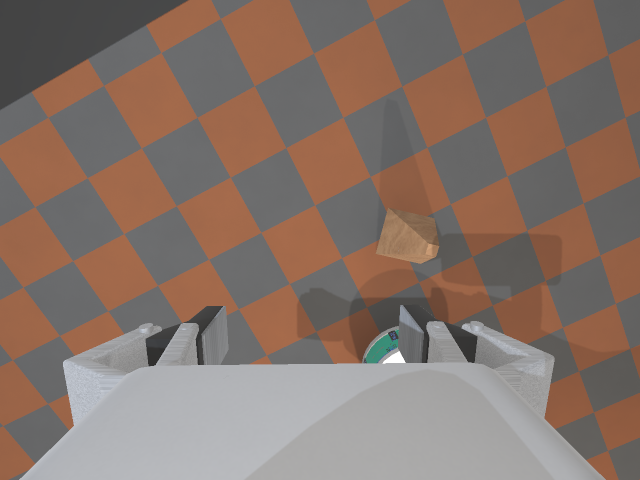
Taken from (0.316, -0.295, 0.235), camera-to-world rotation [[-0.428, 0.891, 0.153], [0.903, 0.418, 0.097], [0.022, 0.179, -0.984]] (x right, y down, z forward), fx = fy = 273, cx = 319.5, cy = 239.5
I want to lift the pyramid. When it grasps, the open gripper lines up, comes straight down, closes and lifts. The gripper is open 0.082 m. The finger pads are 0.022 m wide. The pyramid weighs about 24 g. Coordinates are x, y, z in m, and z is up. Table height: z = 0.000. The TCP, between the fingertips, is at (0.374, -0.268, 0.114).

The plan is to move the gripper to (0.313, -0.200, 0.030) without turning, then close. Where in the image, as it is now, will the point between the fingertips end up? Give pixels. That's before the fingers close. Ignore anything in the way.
(427, 241)

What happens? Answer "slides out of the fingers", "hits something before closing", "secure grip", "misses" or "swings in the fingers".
secure grip

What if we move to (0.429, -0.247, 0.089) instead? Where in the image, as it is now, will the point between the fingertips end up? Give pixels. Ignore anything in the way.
(307, 397)

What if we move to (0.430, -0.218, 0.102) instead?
(351, 433)

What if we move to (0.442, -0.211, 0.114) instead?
(355, 474)

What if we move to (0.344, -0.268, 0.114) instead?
(341, 272)
